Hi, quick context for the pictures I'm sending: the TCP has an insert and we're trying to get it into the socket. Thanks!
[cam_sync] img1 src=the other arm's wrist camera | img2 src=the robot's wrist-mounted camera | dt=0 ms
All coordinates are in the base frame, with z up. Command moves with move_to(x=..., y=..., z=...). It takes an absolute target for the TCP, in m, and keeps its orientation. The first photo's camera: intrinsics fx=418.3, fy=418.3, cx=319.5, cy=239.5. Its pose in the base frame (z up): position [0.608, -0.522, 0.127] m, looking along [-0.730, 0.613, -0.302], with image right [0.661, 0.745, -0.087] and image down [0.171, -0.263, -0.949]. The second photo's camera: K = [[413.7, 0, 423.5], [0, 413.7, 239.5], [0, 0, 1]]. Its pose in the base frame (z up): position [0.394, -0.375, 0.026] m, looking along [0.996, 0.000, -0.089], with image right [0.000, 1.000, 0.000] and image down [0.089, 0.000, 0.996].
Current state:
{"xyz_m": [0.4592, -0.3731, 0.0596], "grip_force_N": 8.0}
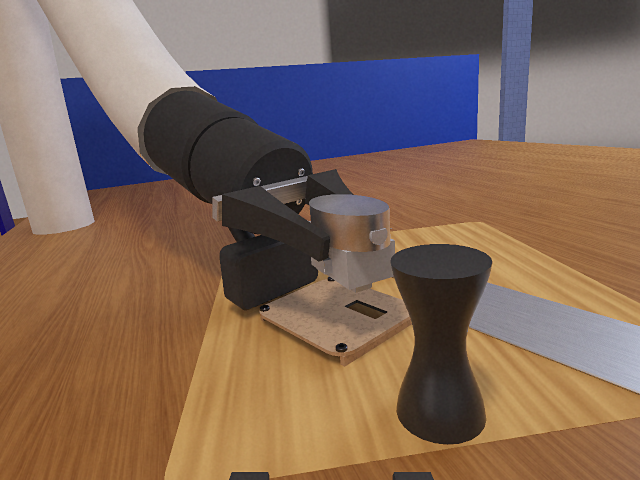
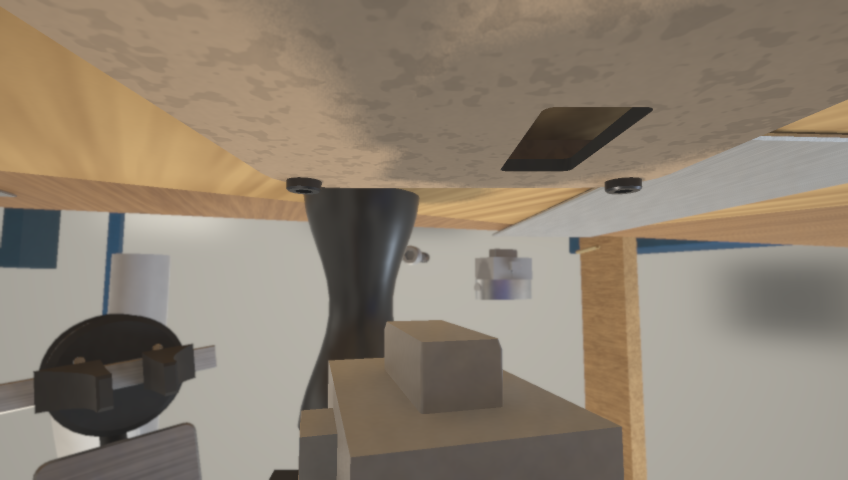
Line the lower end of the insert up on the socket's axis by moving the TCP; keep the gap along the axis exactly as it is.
move_to(x=0.4518, y=-0.3562, z=0.0596)
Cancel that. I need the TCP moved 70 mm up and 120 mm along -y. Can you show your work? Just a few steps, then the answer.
Now at [0.4592, -0.3731, 0.0596]
Move by [0.0000, -0.1200, 0.0700]
x: 0.4592 + 0.0000 = 0.4592
y: -0.3731 - 0.1200 = -0.4931
z: 0.0596 + 0.0700 = 0.1296
Answer: move_to(x=0.4592, y=-0.4931, z=0.1296)
